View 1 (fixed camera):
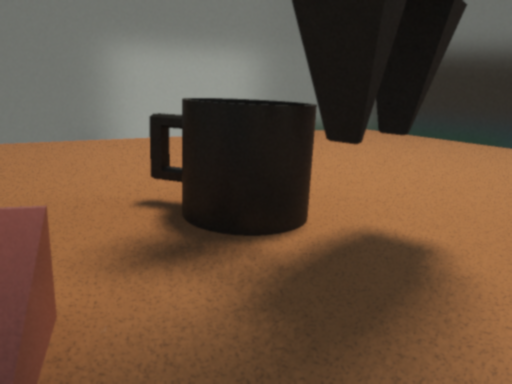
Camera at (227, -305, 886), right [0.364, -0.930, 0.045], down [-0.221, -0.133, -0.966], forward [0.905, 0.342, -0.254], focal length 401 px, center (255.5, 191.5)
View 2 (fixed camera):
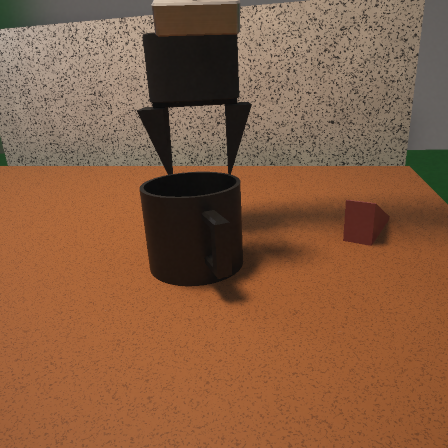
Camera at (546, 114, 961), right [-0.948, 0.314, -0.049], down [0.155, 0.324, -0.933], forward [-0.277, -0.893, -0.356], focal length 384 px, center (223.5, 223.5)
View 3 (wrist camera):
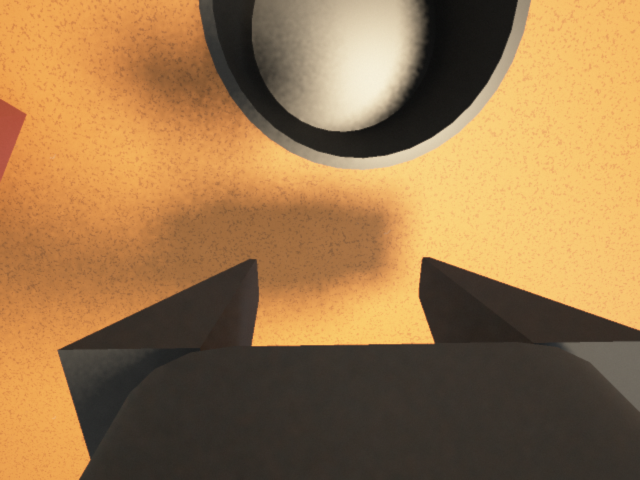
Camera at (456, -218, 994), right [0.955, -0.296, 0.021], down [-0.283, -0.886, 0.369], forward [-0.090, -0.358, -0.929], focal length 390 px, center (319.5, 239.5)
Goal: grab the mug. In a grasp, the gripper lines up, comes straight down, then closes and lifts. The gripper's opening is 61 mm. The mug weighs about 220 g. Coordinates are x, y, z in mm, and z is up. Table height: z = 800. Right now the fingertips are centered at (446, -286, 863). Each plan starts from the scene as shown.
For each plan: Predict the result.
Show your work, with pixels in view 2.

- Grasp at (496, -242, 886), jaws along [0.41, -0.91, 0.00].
Open fingertips: (141, 162) and (178, 171)
Their height above the table: 86 mm
Way in: clear.
Between the pads: nothing. They close 10 mm short of it.
Answer: The fingers miss it, and close on air.

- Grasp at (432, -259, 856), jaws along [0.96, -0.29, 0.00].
Open fingertips: (191, 186) and (249, 183)
Their height above the table: 56 mm
Way in: clear.
Between the pads: nothing. They close 13 mm to the side of it.
Answer: The fingers miss it, and close on air.

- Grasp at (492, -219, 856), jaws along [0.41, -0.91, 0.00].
Open fingertips: (152, 197) and (191, 210)
Their height above the table: 56 mm
Way in: clear.
The fingers overlap it by 21 mm from their tips.
Width at the pads: 9 mm
Once gripped, the pads press on it about 10° from head-on.
Weight: about 220 g
Center of mass: (196, 233), 46 mm horizontally from the middle of where it's gripped
The pads can hold that.
Answer: It's held firmly, and lifts cleanly.

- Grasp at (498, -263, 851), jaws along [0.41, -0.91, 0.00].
Open fingertips: (141, 192) and (175, 203)
Their height above the table: 51 mm
Way in: clear.
The fingers overlap it by 26 mm from their tips.
Width at the pads: 5 mm
Once gripped, the pads press on it about 10° from head-on.
Weight: about 220 g
Center of mass: (196, 233), 47 mm horizontally from the middle of where it's gripped
The pads can hold that.
Answer: It's held firmly, and lifts cleanly.

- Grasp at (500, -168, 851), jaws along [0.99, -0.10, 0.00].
Open fingertips: (134, 234) and (211, 224)
Their height above the table: 51 mm
Way in: a finger hits the mug at (209, 193).
Answer: A finger hits the mug on the way in.
